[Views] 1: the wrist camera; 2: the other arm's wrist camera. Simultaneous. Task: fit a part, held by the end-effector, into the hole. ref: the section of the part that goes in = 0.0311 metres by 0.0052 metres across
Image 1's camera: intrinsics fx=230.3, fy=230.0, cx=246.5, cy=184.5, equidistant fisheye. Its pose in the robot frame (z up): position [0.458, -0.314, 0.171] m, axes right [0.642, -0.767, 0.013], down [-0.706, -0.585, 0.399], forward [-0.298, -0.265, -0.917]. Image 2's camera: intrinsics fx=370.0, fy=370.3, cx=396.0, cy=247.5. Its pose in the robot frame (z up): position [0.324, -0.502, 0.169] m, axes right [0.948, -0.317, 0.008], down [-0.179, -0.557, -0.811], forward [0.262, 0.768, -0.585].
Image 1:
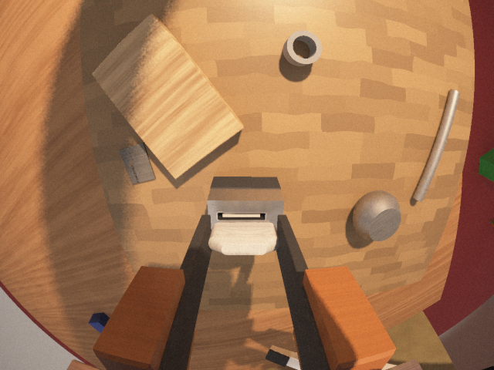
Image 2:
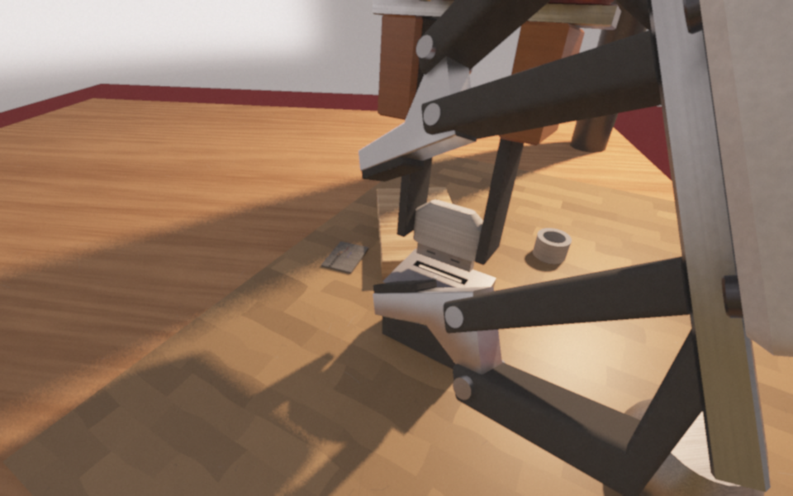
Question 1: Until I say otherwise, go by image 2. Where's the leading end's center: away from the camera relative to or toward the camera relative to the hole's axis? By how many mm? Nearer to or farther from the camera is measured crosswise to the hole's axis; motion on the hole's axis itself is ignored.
Toward, 0.7 mm

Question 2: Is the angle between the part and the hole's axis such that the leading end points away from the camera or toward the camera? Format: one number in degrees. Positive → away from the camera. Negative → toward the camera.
-7

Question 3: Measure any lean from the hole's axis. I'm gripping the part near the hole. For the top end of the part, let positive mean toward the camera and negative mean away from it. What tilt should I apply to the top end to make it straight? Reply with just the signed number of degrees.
7

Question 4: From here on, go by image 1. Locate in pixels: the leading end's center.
(244, 223)

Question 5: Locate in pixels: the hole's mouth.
(241, 216)

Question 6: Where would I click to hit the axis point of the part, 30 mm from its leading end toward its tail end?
(244, 249)

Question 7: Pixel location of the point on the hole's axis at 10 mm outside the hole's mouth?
(241, 224)

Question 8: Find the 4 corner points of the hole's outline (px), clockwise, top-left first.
(217, 212), (265, 213), (265, 220), (217, 219)

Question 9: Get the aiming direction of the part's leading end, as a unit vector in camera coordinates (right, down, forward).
[-0.01, -0.28, 0.96]

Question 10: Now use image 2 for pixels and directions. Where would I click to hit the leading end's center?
(444, 260)

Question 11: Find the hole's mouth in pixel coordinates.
(439, 272)

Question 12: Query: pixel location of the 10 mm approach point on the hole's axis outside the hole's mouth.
(441, 257)

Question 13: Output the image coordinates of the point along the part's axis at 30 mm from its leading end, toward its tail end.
(452, 208)

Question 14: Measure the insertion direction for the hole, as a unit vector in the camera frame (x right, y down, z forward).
[-0.01, 0.81, 0.58]

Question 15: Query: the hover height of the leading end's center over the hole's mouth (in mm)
8.6 mm

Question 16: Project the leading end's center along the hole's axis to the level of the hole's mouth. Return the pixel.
(442, 273)

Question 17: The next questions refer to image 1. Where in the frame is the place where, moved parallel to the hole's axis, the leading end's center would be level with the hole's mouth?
(244, 216)
